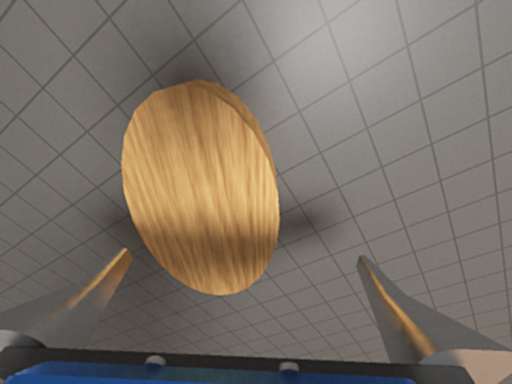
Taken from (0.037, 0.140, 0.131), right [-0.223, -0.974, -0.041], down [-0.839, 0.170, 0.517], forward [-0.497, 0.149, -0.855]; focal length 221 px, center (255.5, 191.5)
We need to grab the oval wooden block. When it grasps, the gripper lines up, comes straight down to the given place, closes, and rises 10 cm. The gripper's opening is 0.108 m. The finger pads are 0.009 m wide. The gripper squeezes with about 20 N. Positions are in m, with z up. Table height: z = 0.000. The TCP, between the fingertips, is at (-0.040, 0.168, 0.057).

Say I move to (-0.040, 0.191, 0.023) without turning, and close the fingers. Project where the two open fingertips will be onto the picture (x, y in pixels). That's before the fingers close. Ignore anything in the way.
(126, 216) and (298, 220)

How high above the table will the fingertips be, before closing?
0.023 m

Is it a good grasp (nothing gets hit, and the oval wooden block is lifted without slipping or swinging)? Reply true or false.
true
